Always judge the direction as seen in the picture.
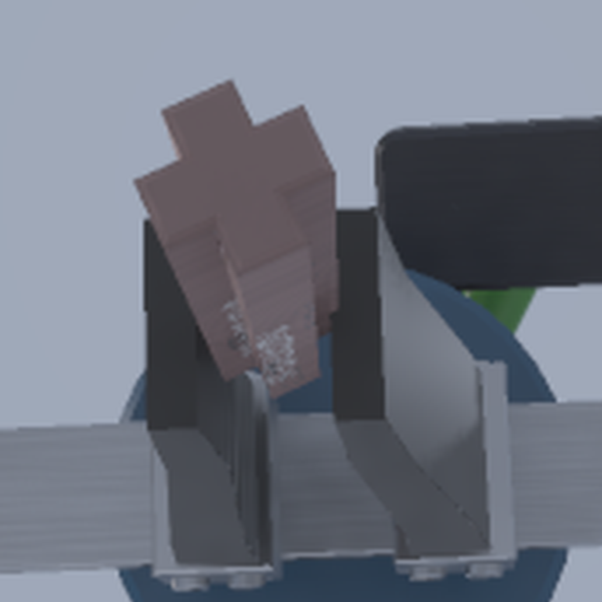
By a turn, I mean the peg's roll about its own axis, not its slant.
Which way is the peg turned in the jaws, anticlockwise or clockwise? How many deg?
Anticlockwise, 22 deg

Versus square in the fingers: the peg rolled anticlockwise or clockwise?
Anticlockwise
